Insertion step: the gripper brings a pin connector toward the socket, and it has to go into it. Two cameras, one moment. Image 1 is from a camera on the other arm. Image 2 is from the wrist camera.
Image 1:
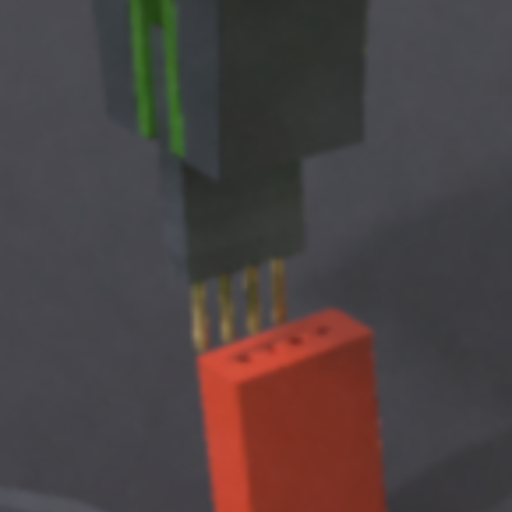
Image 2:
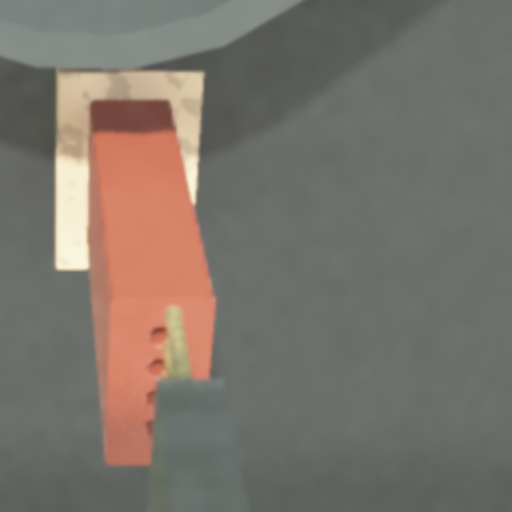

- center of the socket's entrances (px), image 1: x=285, y=344
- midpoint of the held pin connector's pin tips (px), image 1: x=241, y=335
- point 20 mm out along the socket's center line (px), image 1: x=263, y=123
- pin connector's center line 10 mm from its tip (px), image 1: x=234, y=223
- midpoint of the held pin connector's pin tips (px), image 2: x=169, y=360
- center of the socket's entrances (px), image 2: x=158, y=384
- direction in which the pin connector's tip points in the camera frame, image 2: [-0.02, -0.51, 0.86]
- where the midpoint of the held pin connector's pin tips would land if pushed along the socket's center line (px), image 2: x=165, y=335
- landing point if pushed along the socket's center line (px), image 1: x=243, y=358
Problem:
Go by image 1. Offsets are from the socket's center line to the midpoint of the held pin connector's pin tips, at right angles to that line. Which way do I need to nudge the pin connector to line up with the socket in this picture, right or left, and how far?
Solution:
Right, 4 mm
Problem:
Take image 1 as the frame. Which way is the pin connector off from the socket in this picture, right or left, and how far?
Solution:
Left, 4 mm
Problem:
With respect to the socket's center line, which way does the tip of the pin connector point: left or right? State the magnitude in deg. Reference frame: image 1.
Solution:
left, 2°
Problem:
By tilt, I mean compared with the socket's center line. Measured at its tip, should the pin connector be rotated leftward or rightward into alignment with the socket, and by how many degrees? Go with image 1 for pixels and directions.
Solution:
Rightward, 2°
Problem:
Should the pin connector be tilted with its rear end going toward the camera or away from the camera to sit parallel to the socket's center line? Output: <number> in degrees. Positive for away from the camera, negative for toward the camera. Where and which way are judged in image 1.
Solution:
-1
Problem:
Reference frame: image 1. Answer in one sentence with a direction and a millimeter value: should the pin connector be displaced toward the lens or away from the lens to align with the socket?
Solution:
It should be displaced 2 mm away from the lens.
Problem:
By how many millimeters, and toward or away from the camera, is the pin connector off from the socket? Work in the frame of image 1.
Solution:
2 mm toward the camera.
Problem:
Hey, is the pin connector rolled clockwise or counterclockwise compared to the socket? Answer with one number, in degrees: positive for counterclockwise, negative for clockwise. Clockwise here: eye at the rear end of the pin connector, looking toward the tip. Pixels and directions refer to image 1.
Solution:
0
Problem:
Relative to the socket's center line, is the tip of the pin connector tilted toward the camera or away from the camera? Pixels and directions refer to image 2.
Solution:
toward
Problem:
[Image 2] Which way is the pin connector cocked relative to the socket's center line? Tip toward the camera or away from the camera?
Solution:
toward
